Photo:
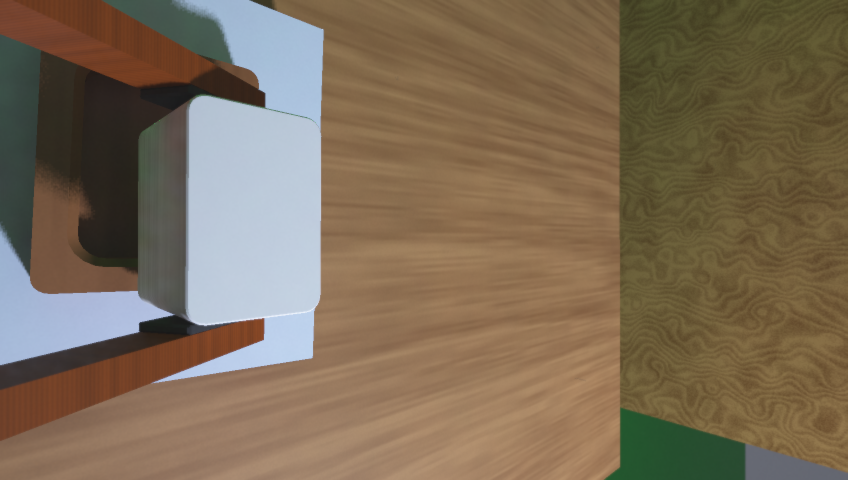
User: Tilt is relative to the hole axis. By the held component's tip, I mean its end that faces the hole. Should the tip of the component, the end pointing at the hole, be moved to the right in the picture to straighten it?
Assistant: Yes
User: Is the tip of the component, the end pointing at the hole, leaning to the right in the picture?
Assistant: No
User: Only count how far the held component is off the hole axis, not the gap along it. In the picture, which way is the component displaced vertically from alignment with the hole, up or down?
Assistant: Down
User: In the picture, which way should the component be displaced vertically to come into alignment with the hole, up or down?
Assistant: Up
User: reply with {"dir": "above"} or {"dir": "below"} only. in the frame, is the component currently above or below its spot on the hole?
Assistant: {"dir": "below"}
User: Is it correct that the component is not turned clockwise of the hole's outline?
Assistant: Yes
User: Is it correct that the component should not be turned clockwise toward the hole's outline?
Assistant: No
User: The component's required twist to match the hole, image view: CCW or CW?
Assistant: CW
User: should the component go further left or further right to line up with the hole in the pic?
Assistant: further left
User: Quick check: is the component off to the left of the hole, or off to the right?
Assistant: It's off to the right.
